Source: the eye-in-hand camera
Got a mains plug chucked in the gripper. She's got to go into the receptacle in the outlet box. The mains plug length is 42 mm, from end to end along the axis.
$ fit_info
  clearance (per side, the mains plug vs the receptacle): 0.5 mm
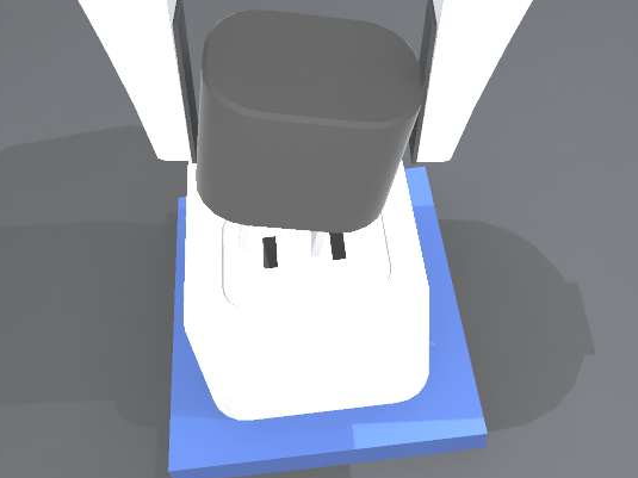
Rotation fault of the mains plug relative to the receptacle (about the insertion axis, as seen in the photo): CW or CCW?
CW
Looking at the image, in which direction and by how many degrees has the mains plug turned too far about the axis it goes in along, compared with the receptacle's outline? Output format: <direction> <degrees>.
clockwise 4
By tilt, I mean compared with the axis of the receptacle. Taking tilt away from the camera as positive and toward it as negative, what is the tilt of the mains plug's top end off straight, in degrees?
-6°
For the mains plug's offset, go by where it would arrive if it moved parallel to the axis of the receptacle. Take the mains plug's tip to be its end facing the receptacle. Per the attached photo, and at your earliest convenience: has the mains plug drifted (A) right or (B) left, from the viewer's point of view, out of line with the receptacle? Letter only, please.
B
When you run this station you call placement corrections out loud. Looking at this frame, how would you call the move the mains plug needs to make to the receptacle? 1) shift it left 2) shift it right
2
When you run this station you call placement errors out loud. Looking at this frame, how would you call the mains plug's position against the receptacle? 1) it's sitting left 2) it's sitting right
1
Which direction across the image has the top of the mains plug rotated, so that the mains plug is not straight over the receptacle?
Right
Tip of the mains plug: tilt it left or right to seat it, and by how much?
Right by 13°
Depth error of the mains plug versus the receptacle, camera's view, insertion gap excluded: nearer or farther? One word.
nearer
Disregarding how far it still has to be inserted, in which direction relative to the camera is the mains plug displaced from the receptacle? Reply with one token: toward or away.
toward
